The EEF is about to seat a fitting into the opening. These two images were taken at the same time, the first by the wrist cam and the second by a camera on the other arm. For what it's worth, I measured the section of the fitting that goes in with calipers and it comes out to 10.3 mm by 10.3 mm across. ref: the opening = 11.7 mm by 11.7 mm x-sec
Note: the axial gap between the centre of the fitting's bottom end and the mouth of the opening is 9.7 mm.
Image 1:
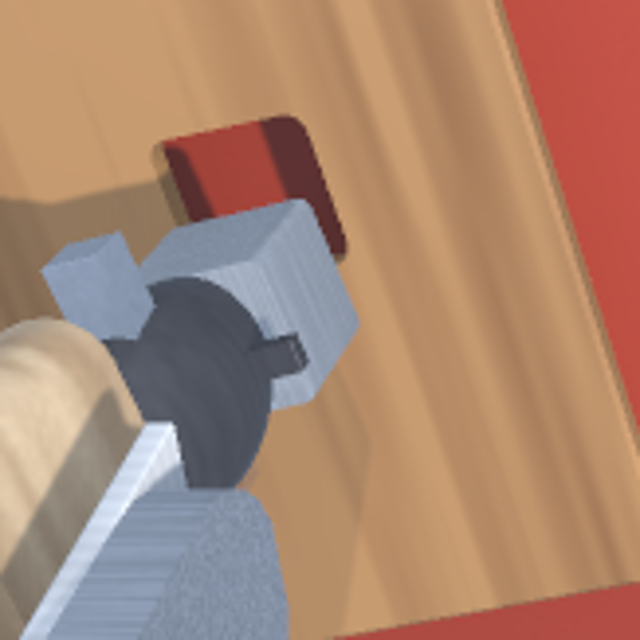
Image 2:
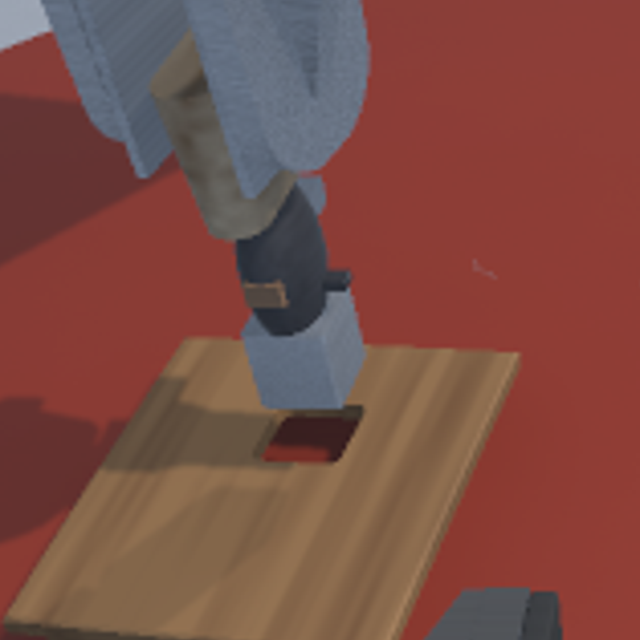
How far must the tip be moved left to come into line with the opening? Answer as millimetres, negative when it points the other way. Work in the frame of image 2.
2.1

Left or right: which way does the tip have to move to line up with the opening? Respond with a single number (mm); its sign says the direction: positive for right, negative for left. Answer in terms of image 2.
-2.1

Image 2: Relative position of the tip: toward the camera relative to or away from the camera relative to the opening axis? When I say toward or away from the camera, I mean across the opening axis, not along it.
toward

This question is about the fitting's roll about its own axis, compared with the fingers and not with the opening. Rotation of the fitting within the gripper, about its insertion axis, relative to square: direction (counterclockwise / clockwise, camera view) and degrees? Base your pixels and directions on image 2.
counterclockwise, 15°

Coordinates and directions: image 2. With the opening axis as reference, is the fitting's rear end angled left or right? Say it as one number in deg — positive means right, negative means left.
-1

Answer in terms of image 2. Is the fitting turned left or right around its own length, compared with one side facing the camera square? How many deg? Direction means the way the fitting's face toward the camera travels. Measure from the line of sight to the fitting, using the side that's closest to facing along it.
27 degrees left

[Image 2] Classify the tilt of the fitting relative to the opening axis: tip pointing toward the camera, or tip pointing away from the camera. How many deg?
2 degrees away

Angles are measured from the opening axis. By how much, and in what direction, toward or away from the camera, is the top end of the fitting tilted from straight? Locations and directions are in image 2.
2° toward the camera
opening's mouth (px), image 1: [250, 203]
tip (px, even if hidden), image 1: [267, 277]
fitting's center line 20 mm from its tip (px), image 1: [158, 419]
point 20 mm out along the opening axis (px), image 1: [143, 314]
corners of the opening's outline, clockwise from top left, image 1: [144, 144], [300, 111], [354, 261], [202, 292]
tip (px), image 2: [314, 382]
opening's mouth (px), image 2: [308, 432]
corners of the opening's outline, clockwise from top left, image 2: [281, 400], [369, 405], [337, 465], [247, 459]
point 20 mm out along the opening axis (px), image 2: [276, 295]
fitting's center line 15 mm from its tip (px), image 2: [287, 278]
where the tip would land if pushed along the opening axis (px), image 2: [330, 447]
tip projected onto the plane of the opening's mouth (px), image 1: [311, 225]

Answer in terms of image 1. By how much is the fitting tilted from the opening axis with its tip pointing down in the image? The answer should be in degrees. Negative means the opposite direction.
-2

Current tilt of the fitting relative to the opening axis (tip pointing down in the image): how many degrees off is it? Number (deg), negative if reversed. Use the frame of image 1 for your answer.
-2
